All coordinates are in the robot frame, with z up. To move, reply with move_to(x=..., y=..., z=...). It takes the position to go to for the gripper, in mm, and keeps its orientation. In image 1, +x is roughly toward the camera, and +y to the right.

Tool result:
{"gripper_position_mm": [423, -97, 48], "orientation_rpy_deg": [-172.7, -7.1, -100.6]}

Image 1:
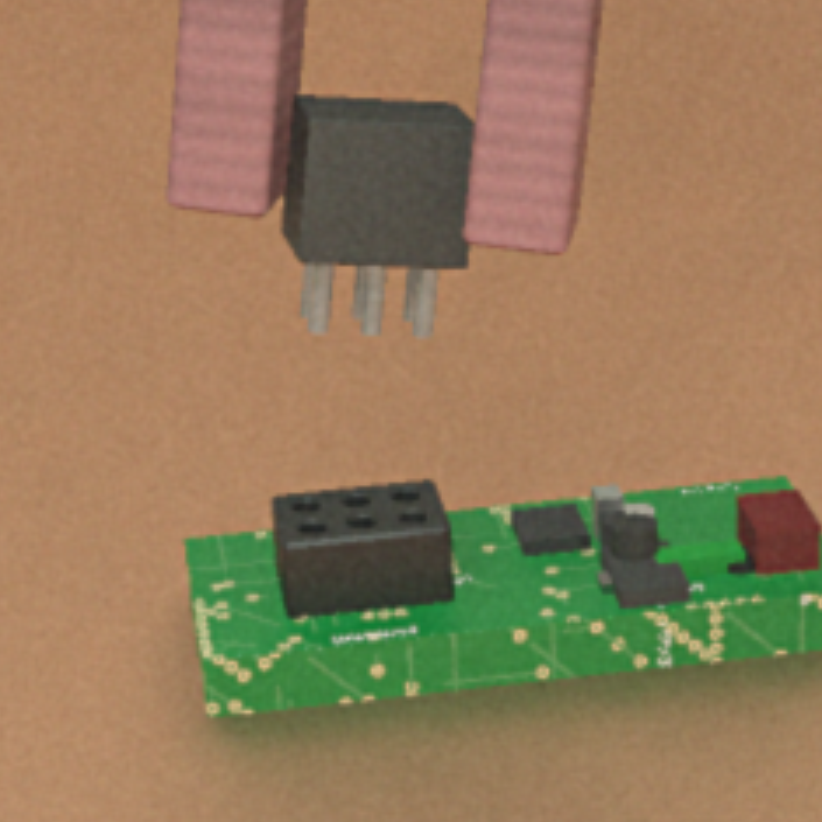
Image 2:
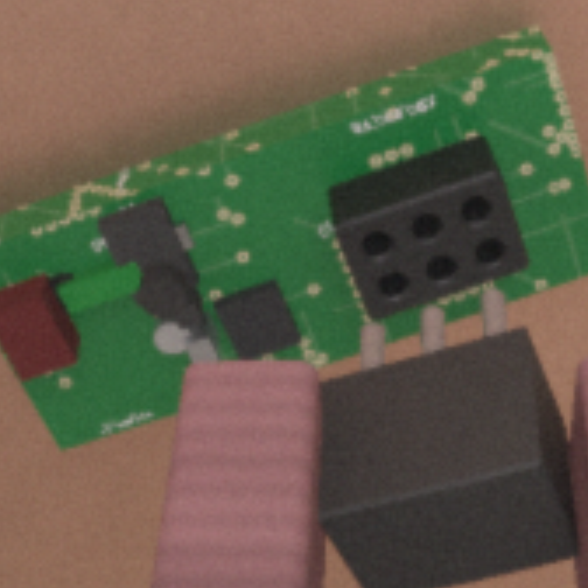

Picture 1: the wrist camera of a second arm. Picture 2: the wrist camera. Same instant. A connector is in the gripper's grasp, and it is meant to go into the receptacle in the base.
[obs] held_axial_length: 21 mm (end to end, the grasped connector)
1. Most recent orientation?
[-172.7, -7.1, -100.6]
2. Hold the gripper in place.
move_to(x=423, y=-97, z=48)
